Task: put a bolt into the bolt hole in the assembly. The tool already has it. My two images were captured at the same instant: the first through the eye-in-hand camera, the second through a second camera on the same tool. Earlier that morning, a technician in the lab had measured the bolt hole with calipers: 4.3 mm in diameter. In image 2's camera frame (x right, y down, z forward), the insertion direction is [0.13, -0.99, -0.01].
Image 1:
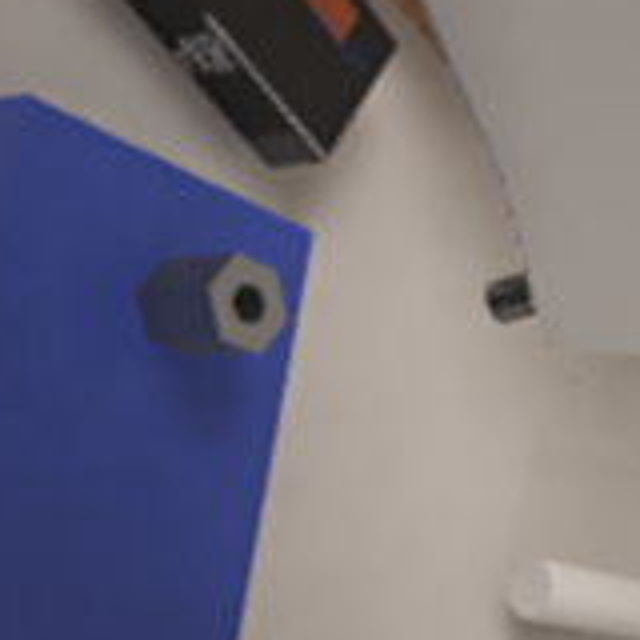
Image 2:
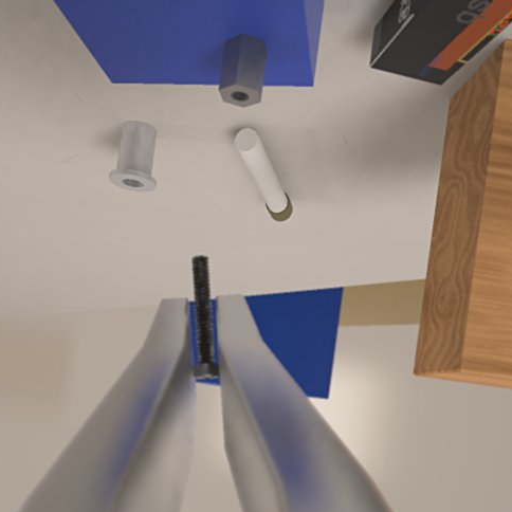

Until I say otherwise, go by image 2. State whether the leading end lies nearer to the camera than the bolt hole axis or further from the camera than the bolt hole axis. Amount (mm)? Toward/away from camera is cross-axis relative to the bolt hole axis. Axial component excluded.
Nearer, 5 mm

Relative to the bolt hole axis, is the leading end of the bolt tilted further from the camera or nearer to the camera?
Further

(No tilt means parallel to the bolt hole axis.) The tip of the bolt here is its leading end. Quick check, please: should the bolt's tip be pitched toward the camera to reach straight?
Yes

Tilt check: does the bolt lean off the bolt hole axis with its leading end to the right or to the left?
Left

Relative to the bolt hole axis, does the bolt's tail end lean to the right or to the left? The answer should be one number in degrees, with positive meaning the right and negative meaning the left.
11
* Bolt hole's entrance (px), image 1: (249, 304)
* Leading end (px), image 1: (497, 302)
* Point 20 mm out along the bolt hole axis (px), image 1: (390, 298)
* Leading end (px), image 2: (200, 257)
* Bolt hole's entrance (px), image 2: (239, 96)
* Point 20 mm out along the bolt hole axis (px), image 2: (228, 182)
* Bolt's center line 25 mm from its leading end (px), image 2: (206, 369)
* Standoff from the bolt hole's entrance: 39 mm
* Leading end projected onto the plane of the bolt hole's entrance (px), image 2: (222, 83)
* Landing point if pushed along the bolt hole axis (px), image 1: (200, 314)

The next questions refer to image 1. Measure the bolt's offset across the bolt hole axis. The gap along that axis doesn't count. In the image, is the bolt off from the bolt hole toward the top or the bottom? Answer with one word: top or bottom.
bottom
